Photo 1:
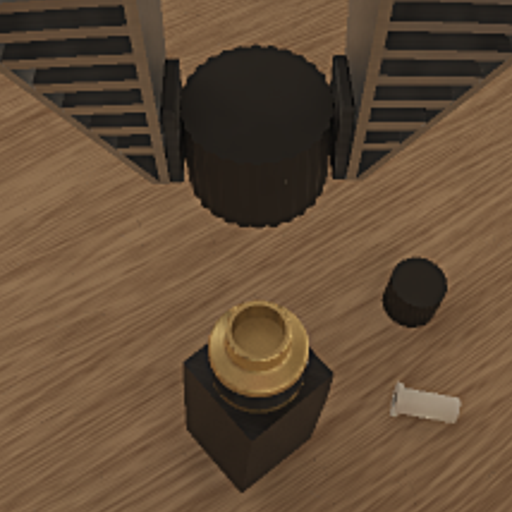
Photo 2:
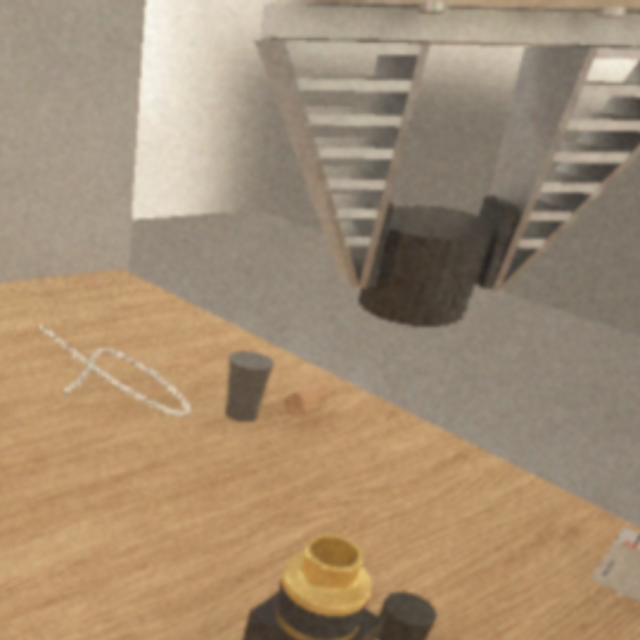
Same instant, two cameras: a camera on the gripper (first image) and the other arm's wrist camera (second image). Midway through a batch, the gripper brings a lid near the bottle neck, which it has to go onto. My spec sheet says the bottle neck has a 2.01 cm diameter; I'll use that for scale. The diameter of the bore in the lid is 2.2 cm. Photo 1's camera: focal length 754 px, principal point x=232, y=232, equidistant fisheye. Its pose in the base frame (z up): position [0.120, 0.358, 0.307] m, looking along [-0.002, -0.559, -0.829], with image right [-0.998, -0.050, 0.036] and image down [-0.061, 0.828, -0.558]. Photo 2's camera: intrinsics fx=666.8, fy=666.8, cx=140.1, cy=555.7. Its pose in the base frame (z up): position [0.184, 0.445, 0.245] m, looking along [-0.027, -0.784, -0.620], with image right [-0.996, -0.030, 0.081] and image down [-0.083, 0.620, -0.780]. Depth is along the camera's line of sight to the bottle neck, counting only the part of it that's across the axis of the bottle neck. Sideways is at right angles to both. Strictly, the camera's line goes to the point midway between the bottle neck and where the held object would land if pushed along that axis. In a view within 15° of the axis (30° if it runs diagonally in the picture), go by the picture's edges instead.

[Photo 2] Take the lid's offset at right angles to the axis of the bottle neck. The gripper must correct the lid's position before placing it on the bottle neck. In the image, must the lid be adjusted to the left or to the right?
To the left

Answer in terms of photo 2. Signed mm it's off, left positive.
-1.7 mm

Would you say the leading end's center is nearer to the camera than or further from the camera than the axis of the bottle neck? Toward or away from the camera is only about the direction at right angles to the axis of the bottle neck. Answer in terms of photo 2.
Nearer

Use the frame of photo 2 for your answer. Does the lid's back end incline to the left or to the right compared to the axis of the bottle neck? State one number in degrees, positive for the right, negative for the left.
0
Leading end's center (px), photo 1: x=257, y=168
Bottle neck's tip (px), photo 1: x=258, y=329
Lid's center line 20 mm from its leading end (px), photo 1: x=256, y=102
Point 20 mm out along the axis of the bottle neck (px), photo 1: x=259, y=300
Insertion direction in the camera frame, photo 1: [0.03, 0.51, 0.86]
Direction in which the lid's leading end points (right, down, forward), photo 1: [0.04, 0.50, 0.87]
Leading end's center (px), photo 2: x=410, y=305
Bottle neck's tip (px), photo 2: x=334, y=551
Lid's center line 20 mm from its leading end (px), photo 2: x=434, y=223
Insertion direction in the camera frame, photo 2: [-0.02, 0.75, 0.66]
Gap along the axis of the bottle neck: 89.8 mm
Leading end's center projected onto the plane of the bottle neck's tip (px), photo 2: x=336, y=562
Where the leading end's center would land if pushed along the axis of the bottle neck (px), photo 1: x=256, y=347
